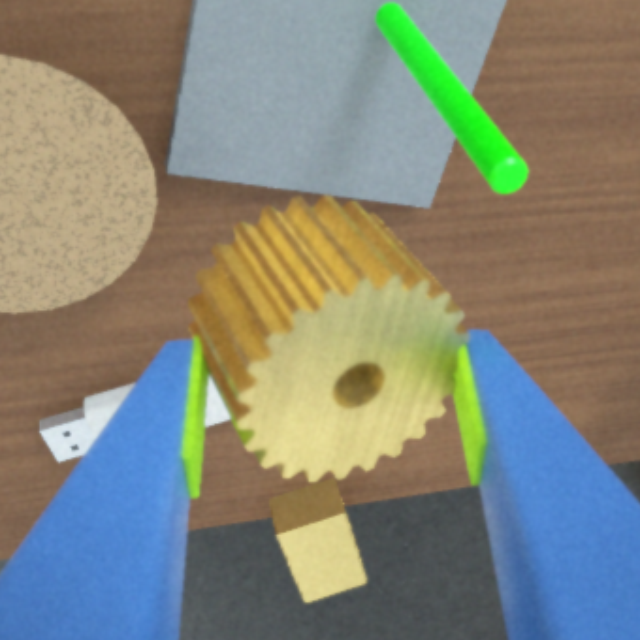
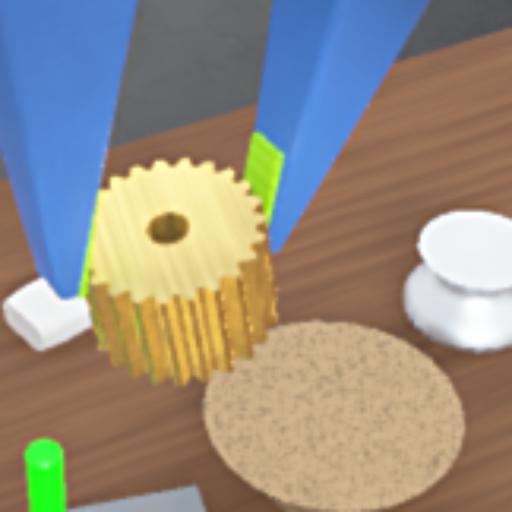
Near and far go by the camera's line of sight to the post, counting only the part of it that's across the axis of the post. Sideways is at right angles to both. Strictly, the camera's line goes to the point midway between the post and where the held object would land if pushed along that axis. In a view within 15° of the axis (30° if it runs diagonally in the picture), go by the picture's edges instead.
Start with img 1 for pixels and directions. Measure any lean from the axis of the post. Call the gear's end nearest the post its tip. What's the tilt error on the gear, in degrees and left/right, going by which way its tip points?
10° left

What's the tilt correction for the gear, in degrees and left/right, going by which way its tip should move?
10° right

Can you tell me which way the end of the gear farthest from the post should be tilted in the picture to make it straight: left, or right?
Left

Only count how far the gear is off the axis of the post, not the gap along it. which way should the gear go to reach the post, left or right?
right
